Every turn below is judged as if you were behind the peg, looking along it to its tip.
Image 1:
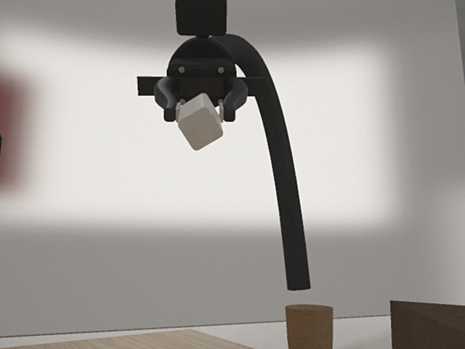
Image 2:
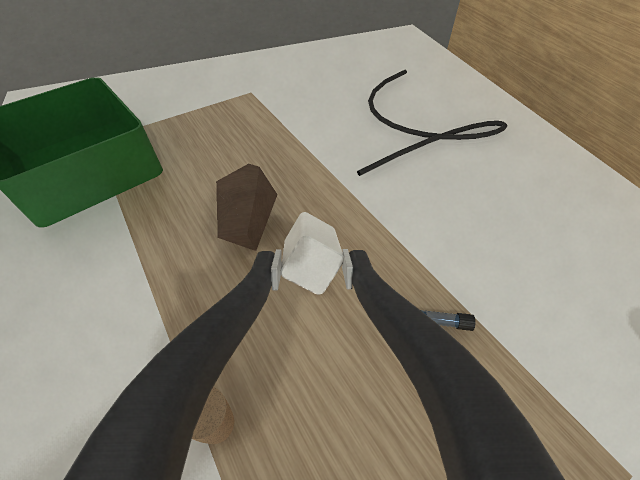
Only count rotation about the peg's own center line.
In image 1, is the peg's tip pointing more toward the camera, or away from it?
Toward
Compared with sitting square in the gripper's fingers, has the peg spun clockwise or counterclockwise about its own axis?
Clockwise
